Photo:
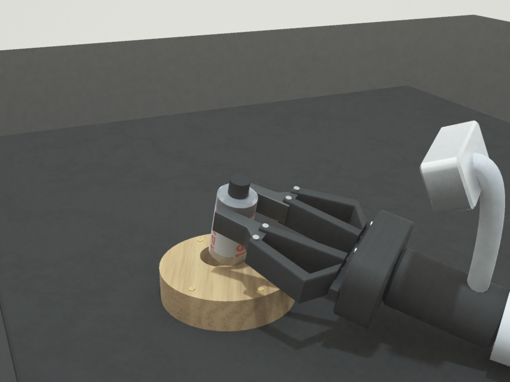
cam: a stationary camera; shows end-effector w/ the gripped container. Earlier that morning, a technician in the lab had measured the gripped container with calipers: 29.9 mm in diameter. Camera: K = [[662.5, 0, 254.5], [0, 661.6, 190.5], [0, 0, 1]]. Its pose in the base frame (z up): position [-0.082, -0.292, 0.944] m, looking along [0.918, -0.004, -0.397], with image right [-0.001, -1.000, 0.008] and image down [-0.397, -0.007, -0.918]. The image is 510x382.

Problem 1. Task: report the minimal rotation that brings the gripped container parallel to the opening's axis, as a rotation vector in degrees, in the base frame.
[-8, 12, 0]
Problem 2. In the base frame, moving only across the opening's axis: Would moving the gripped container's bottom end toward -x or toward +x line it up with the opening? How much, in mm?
+x, 6.3 mm
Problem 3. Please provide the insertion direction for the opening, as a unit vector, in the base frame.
[0.00, 0.00, -1.00]
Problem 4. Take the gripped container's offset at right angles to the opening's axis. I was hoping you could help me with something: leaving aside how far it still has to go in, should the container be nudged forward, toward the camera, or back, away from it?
back
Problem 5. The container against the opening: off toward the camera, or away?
toward the camera
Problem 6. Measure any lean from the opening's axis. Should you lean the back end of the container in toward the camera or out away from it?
away
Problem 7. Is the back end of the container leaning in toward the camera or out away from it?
toward
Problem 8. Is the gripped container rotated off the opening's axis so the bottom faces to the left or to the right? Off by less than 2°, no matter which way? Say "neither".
Left
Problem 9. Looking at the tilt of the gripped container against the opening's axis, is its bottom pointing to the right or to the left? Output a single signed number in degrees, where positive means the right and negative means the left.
-7.6
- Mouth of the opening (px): (224, 255)
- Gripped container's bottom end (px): (227, 252)
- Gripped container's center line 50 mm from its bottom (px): (236, 201)
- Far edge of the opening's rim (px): (224, 243)
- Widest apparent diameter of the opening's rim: 48 px
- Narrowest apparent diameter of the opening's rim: 23 px
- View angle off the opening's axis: 61.1°
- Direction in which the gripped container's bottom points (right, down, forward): [-0.15, 0.80, 0.58]
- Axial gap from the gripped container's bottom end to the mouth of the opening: 5.4 mm
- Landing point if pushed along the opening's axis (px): (227, 258)
